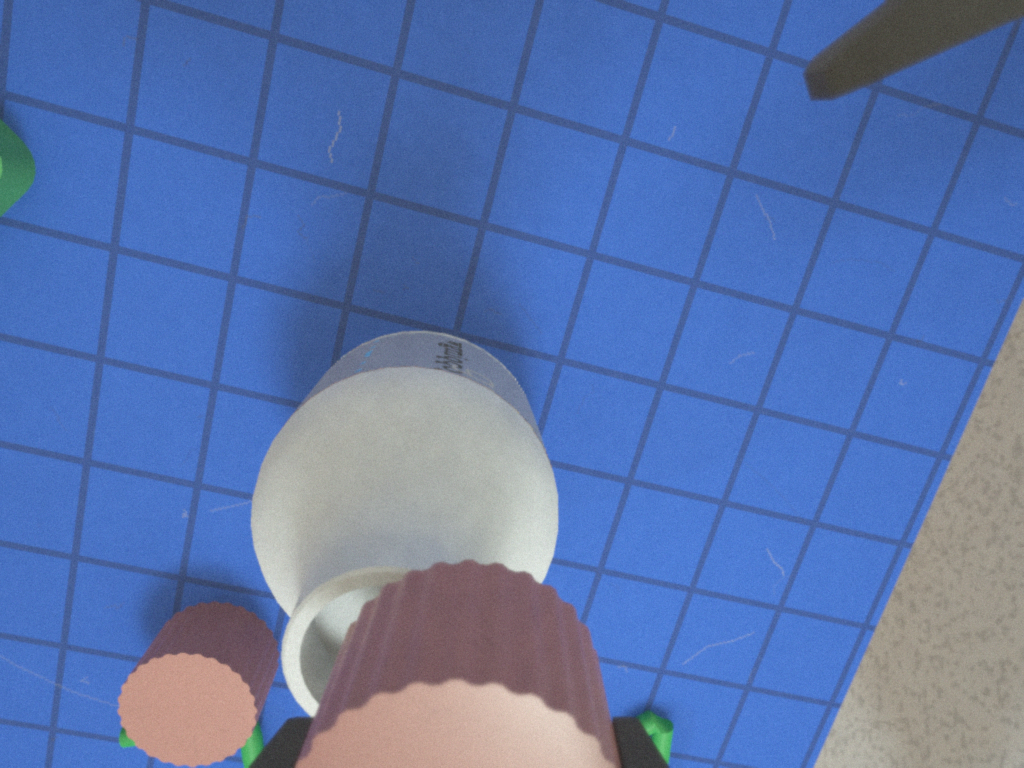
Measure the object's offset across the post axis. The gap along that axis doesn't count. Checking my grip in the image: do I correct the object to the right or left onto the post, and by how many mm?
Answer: Left, 13 mm
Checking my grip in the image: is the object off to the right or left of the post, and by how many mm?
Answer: Right, 13 mm
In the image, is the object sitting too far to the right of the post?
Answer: Yes
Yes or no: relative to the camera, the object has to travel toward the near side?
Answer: No
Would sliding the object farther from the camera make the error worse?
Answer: No
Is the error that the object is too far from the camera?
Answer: No
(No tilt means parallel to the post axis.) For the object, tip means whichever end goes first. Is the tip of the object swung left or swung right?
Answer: It's swung right.
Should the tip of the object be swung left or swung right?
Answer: It should be swung left.
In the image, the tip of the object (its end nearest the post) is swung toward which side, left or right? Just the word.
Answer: right
